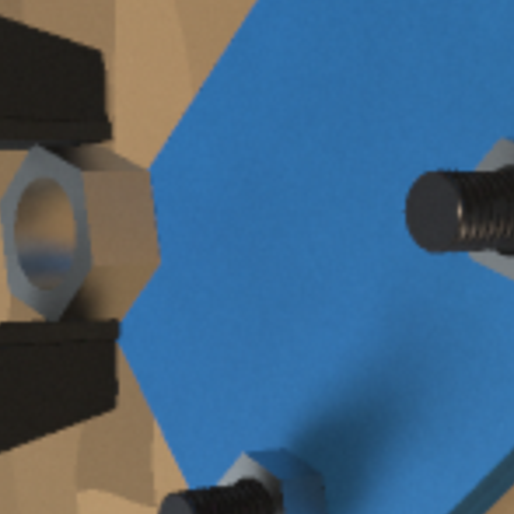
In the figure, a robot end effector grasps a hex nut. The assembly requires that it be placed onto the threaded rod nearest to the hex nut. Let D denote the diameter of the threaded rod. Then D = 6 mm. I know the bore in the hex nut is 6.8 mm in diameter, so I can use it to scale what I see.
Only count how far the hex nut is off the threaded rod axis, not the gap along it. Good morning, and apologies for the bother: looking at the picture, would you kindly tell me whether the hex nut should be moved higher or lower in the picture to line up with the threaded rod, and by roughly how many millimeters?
Higher, by 1 mm

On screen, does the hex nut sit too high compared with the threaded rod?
No

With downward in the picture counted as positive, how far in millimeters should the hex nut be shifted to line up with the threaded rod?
-1 mm
